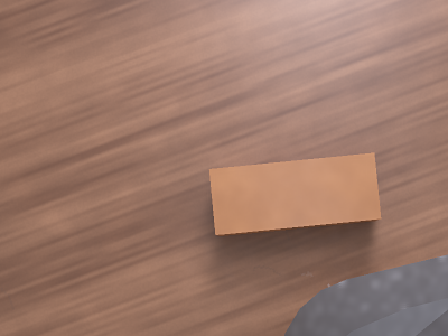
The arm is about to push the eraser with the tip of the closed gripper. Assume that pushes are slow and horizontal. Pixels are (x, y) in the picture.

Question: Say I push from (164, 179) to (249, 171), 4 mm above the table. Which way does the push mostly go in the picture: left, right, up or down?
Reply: right

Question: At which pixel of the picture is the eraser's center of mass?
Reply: (295, 195)

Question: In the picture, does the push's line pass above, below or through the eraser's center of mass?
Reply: Above it

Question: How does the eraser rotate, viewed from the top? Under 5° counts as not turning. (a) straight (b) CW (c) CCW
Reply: b
